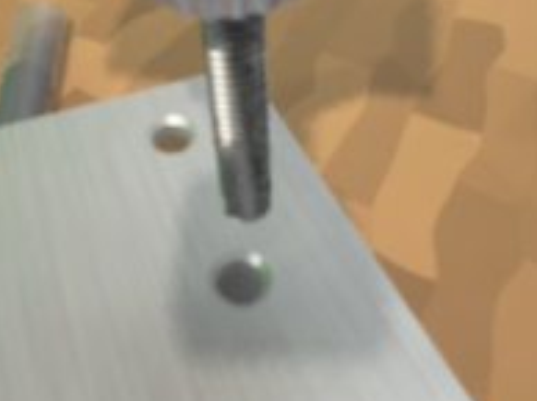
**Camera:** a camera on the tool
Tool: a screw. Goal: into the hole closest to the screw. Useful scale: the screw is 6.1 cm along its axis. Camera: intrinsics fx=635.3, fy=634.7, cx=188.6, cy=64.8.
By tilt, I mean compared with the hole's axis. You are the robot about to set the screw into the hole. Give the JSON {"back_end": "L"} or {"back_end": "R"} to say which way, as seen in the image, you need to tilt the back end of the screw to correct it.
{"back_end": "R"}

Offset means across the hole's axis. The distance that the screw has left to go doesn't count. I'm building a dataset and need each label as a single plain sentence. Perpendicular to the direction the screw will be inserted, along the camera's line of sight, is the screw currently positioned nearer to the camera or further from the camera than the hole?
It is positioned further from the camera.

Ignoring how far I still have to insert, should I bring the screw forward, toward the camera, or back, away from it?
I should bring it forward.

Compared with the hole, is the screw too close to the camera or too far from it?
Too far
